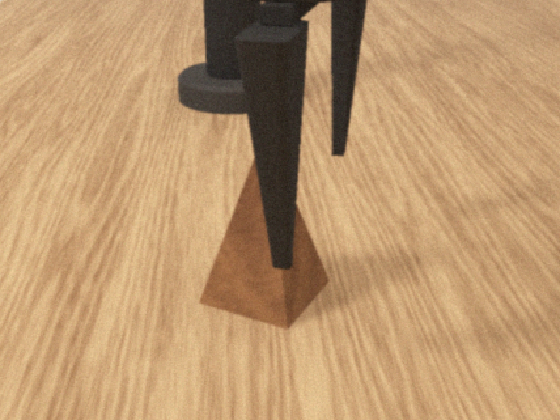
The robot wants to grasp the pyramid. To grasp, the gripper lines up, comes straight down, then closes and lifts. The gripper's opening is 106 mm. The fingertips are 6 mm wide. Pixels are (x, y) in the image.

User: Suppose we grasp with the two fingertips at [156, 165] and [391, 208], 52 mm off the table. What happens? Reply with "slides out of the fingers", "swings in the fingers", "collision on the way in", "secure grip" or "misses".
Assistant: secure grip
